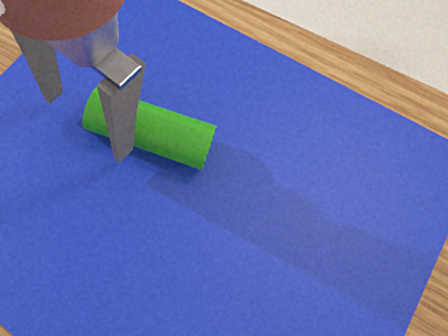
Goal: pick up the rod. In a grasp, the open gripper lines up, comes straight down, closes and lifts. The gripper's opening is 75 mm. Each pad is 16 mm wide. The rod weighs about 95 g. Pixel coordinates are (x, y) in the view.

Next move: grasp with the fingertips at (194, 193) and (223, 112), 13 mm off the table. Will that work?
Yes.
